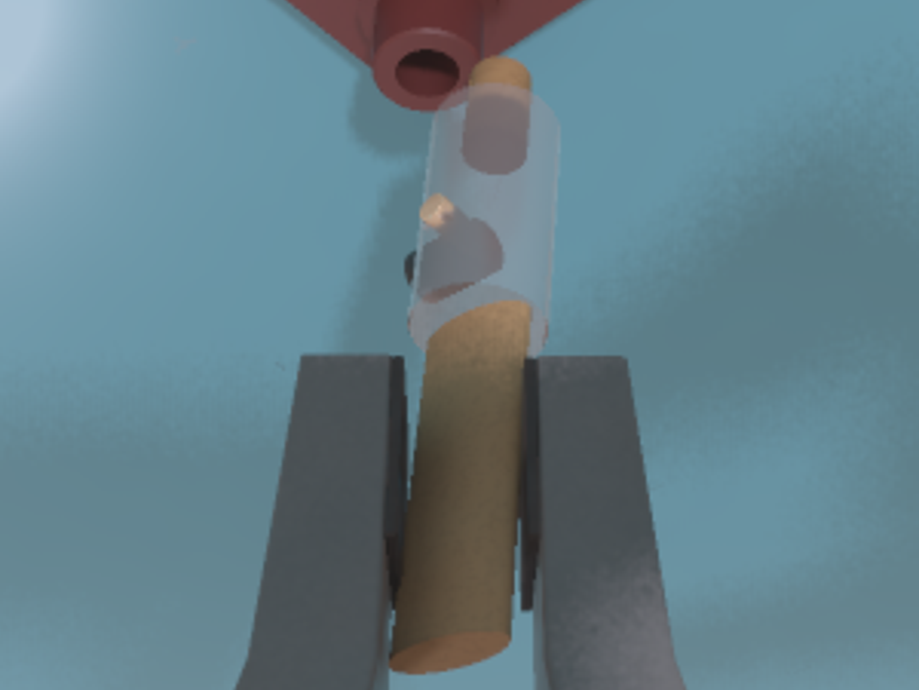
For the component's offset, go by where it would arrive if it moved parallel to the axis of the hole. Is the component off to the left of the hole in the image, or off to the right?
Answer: It's off to the right.
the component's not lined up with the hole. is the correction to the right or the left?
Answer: to the left
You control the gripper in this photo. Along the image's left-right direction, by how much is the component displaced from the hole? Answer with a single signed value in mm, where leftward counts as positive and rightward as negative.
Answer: -8.7 mm
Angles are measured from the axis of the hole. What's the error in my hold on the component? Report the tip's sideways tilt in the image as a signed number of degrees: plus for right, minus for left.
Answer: 4°
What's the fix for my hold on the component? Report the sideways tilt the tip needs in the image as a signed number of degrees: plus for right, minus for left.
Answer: -4°
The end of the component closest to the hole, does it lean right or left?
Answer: It leans right.
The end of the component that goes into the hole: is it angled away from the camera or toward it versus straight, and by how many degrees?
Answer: Away from the camera, 3°
